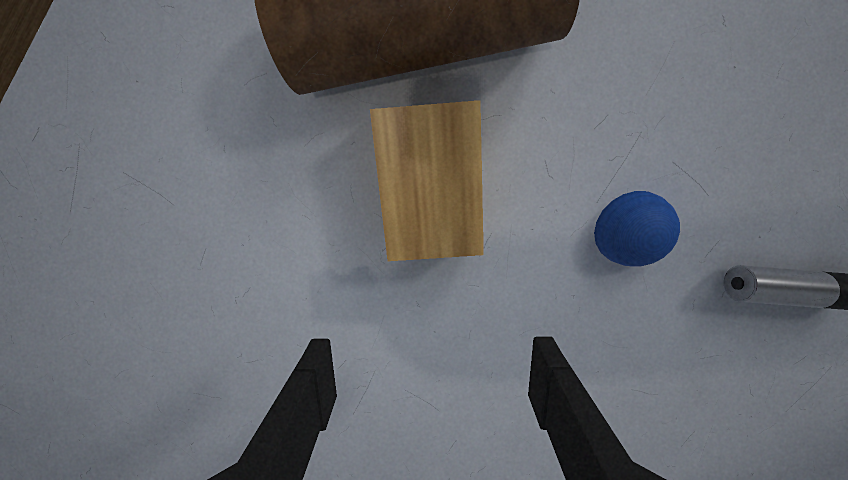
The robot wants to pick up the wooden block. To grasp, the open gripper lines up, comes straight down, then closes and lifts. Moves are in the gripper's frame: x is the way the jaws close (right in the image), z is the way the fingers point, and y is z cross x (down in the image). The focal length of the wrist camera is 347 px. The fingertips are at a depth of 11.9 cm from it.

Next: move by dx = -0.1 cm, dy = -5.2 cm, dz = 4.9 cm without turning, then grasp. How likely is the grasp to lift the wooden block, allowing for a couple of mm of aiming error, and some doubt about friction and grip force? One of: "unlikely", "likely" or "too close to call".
likely

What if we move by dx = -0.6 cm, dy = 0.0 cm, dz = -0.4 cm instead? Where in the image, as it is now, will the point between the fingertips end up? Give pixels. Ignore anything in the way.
(413, 375)

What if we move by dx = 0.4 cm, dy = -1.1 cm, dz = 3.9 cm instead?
(440, 287)

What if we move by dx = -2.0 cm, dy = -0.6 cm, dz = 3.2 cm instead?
(383, 307)

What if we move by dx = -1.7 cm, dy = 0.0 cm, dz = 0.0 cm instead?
(382, 368)

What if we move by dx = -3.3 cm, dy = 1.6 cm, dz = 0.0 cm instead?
(341, 405)

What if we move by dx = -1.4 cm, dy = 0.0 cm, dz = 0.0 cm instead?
(390, 368)

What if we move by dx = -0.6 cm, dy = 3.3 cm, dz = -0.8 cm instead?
(416, 461)
